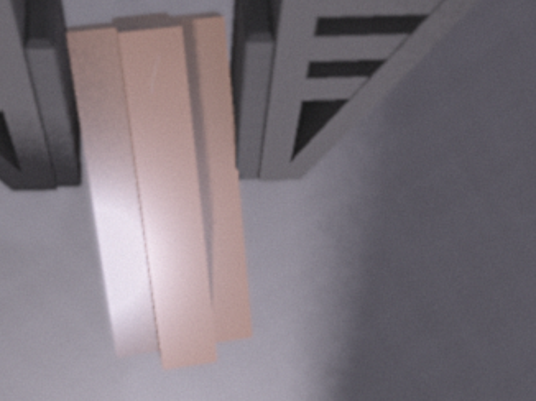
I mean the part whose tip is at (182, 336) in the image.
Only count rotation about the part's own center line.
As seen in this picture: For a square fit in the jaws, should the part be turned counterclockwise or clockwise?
Clockwise

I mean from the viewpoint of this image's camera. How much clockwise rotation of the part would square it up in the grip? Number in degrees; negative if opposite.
4
